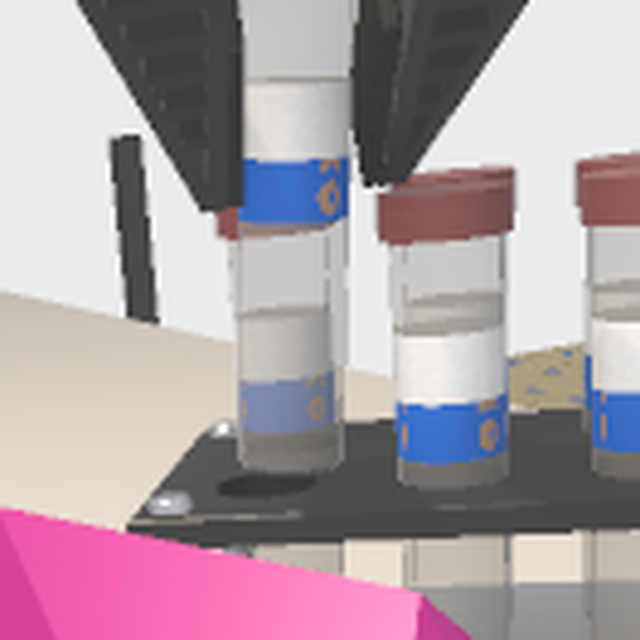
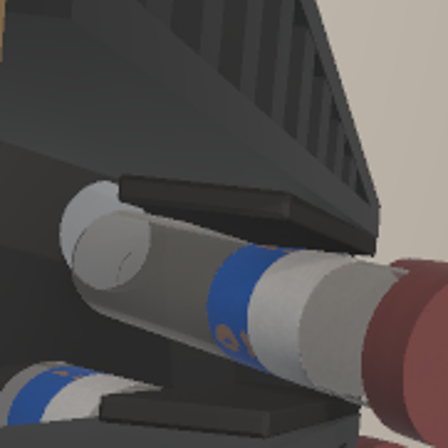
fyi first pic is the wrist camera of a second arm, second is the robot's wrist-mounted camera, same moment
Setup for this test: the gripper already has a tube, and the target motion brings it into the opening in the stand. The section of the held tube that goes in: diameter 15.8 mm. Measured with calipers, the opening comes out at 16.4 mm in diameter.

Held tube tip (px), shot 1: [290, 463]
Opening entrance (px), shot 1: [266, 484]
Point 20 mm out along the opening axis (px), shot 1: [257, 352]
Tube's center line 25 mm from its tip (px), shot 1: [292, 296]
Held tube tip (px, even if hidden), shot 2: [123, 264]
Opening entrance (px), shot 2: [115, 236]
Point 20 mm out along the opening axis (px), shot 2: [196, 246]
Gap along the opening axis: 3 mm
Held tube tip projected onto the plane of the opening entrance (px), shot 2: [112, 262]
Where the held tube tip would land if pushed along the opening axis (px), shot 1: [291, 481]

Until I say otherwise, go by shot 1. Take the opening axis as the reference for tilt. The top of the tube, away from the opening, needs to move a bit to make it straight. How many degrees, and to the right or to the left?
4° to the left

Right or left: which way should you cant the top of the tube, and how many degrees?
Left, 4 degrees

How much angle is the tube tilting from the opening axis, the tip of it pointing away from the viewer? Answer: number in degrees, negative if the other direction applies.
3

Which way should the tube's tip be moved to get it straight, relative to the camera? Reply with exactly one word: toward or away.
toward
